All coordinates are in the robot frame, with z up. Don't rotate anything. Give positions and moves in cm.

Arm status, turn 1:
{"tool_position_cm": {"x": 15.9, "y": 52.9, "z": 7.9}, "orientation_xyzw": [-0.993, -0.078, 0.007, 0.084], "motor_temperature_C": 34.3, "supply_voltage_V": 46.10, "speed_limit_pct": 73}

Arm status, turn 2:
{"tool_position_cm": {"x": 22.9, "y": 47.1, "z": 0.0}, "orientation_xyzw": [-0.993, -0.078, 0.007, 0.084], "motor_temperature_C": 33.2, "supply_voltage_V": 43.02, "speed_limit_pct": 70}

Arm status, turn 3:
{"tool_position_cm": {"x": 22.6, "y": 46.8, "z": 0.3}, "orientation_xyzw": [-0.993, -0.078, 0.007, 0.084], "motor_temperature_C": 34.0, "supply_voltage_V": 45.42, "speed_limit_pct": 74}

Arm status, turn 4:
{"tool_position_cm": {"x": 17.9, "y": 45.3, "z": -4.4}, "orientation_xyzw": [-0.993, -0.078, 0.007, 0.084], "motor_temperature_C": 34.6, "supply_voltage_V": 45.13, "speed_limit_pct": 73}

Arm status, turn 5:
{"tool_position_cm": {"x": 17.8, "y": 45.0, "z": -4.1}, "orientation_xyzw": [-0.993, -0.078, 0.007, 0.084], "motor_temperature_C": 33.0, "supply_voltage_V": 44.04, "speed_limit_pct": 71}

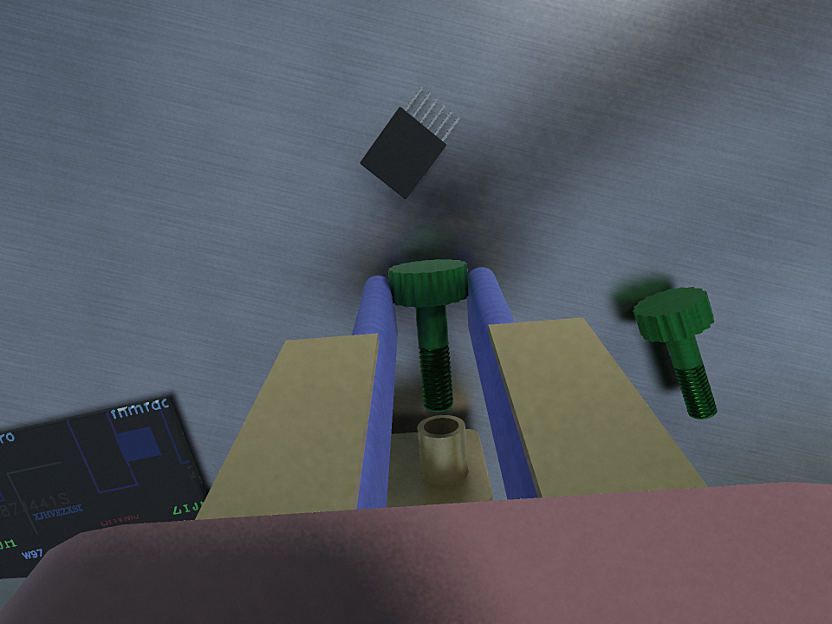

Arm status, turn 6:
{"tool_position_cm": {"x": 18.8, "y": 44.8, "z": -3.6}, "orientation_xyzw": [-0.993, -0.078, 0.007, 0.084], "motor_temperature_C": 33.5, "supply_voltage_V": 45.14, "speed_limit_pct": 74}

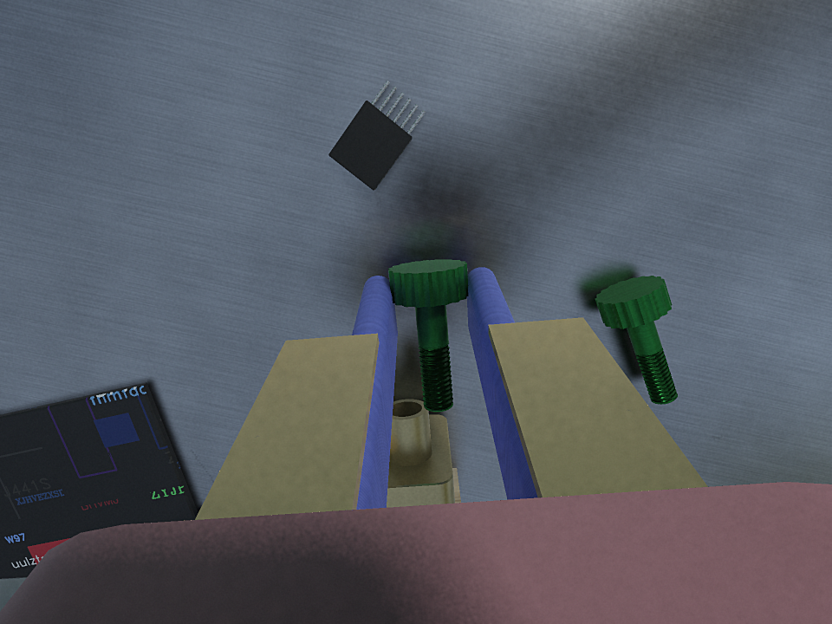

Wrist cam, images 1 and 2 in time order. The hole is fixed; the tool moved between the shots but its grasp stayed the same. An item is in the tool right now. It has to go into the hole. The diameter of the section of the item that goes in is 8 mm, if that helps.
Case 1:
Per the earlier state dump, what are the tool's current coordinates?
{"x": 18.8, "y": 44.8, "z": -3.6}
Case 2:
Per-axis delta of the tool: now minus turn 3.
{"x": -3.8, "y": -2.0, "z": -3.9}
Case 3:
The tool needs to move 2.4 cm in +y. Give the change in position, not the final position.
{"x": 0.0, "y": 2.4, "z": 0.0}
